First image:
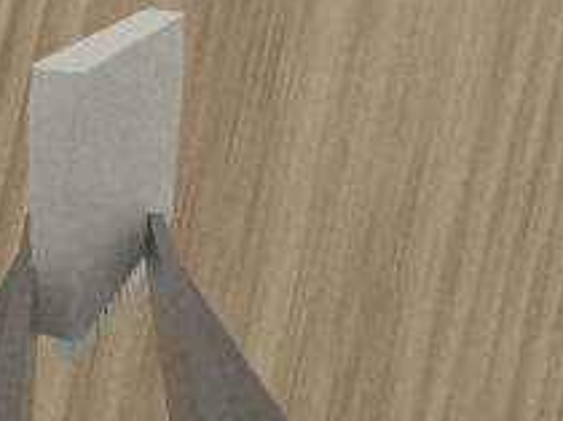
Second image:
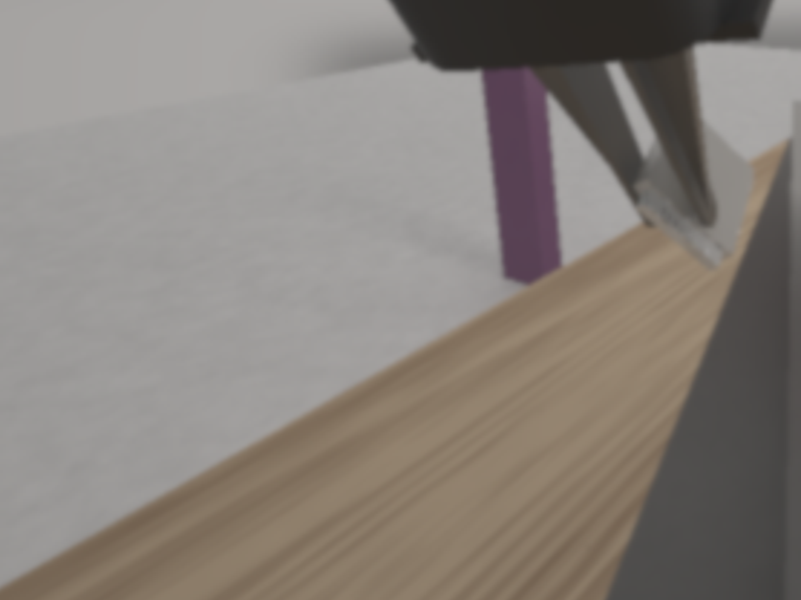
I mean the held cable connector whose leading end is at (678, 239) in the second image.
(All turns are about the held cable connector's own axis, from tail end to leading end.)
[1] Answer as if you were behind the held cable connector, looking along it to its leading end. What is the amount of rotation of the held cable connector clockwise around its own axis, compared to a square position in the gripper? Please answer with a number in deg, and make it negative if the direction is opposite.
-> 26

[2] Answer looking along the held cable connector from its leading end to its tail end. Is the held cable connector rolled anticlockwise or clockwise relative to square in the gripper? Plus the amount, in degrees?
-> 26 degrees anticlockwise

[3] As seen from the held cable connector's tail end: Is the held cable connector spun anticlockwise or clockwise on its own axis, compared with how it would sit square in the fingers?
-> clockwise

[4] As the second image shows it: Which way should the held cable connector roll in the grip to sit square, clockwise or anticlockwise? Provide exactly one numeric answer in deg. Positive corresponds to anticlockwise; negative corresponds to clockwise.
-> -26
